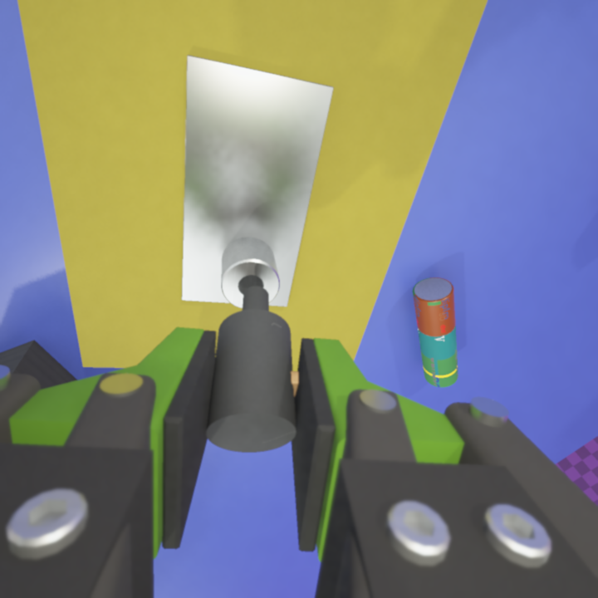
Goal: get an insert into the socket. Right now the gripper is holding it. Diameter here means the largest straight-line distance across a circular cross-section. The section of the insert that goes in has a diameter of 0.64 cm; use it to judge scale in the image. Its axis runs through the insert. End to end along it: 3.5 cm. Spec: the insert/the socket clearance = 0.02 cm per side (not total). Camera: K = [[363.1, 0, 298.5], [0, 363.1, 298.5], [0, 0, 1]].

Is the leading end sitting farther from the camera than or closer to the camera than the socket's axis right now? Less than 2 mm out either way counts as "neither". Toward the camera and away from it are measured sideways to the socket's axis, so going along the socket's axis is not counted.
neither
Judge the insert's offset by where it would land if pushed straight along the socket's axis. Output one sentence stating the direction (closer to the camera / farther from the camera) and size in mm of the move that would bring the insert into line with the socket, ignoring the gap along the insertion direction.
Move it 0.7 mm farther from the camera.
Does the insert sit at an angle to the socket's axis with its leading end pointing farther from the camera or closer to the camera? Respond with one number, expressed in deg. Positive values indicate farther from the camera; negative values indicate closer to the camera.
-11.9
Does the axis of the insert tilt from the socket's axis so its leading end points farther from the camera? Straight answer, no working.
No
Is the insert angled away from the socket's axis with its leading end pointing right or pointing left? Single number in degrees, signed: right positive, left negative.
6.1
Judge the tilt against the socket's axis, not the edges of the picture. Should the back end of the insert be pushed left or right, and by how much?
Right, 6.1°
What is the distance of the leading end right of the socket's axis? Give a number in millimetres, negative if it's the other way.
1.0
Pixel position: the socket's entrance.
(250, 286)
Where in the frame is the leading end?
(256, 294)
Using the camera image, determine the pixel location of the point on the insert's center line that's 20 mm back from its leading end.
(253, 364)
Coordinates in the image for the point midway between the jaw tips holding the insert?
(255, 381)
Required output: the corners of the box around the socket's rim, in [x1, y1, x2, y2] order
[237, 274, 264, 297]
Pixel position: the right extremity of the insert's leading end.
(269, 294)
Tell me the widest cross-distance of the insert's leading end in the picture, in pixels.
26
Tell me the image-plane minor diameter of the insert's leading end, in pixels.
18
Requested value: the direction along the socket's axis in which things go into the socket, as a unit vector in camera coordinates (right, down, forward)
[-0.16, -0.57, 0.81]
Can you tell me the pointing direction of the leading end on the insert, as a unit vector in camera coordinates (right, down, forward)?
[-0.06, -0.73, 0.68]
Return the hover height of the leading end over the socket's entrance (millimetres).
5.2
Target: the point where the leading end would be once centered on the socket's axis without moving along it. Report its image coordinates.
(252, 297)
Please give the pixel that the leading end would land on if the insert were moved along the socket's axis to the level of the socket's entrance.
(254, 283)
